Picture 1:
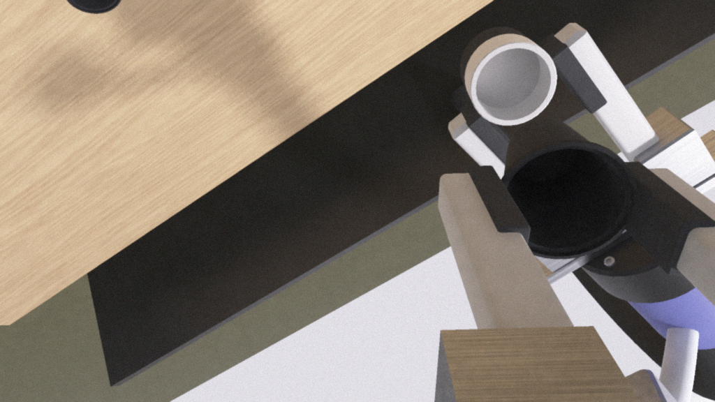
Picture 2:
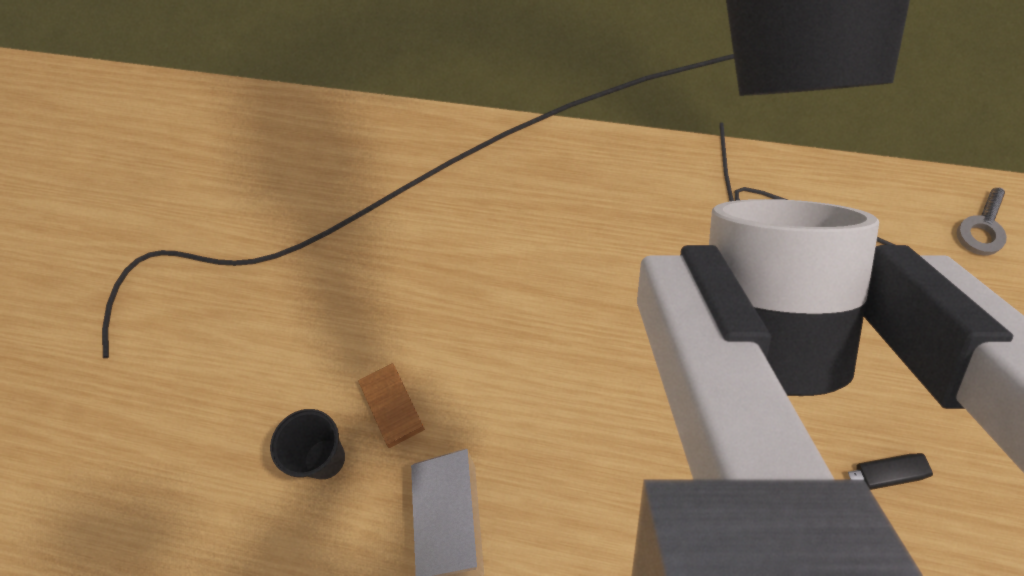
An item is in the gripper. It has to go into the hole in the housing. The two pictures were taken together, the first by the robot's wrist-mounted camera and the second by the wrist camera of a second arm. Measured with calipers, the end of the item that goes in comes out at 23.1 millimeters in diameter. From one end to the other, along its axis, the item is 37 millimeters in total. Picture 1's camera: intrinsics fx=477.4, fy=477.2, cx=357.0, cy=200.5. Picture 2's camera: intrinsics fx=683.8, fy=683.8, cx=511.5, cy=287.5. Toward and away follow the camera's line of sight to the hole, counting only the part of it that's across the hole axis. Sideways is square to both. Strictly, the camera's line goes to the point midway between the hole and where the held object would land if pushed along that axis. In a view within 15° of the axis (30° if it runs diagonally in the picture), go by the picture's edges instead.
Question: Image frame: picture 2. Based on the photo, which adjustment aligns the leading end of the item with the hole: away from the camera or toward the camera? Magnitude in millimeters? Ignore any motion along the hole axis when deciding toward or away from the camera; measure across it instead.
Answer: away, 17.2 mm

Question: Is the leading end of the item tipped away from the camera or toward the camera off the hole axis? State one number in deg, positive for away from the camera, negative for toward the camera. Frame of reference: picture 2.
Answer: -2

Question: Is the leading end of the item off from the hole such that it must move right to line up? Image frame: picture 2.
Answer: no

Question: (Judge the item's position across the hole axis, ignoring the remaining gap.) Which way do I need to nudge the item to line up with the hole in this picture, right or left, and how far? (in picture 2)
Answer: Left, 0.8 mm

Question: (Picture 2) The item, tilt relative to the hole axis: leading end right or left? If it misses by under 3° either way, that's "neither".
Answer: right

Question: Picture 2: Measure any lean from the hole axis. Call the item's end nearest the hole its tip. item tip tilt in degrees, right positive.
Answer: 6
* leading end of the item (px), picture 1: (542, 151)
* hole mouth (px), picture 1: (513, 85)
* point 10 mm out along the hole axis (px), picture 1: (519, 93)
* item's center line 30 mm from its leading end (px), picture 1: (559, 193)
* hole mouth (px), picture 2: (792, 212)
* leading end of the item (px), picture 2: (813, 89)
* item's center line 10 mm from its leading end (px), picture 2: (814, 25)
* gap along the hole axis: 23.8 mm
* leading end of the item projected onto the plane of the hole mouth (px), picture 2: (795, 230)
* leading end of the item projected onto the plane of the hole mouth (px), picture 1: (525, 126)

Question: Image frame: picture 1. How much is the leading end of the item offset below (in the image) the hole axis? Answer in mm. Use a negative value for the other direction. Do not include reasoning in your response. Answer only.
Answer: 15.6

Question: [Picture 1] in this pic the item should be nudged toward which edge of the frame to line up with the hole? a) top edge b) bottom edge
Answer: a
